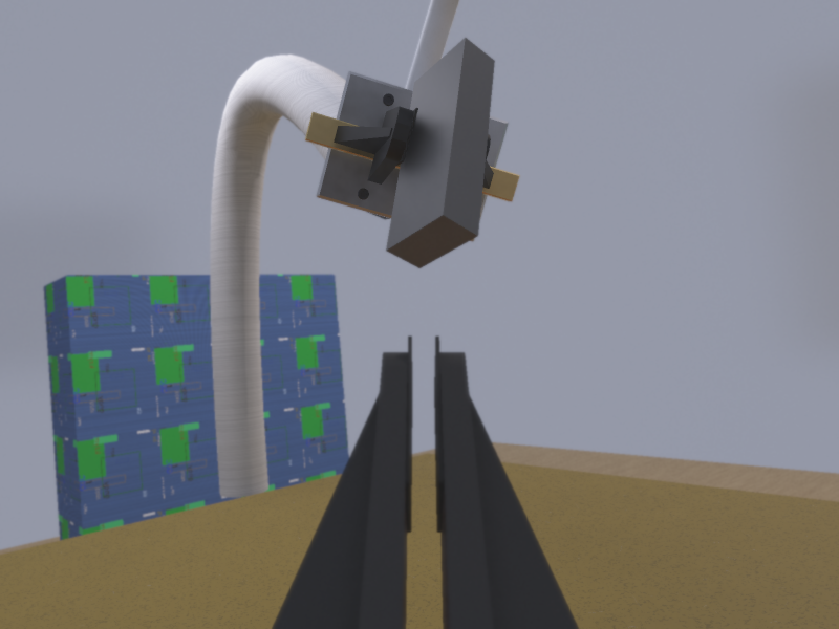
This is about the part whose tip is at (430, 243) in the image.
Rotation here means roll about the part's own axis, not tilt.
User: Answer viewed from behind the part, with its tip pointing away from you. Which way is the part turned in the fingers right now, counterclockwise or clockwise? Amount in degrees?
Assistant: counterclockwise, 24°
